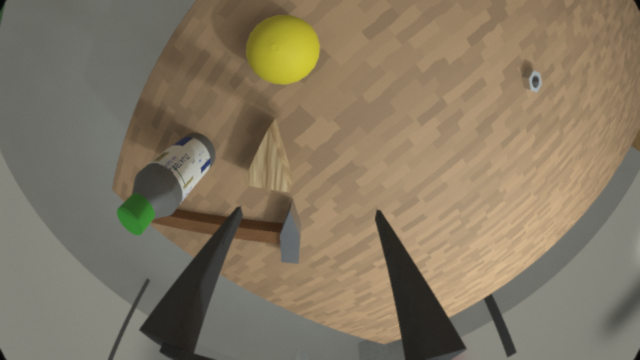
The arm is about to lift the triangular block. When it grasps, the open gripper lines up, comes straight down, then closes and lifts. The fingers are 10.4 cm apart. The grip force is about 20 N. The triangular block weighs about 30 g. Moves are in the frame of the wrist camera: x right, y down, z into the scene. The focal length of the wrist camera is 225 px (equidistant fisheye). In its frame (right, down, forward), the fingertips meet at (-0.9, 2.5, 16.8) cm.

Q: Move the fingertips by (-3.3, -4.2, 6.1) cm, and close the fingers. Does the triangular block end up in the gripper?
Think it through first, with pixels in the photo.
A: Open fingertips: (232, 163) and (329, 164)
Their height above the table: 1.4 cm
Way in: clear.
The fingers overlap it by 1.5 cm from their tips.
Width at the pads: 3.6 cm
Once gripped, the pads press on it about 20° from head-on.
Weight: about 30 g
Center of mass: (269, 163), 0.1 cm horizontally from the middle of where it's gripped
The pads can hold that.
Answer: Yes.
